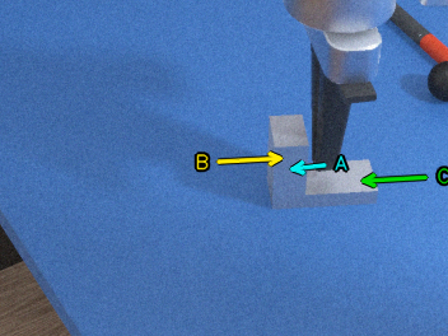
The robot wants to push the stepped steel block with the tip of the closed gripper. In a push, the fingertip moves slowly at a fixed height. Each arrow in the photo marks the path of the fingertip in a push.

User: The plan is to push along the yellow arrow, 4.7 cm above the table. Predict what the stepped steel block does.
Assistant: It slides, and turns counterclockwise by about 10° (seen from above).
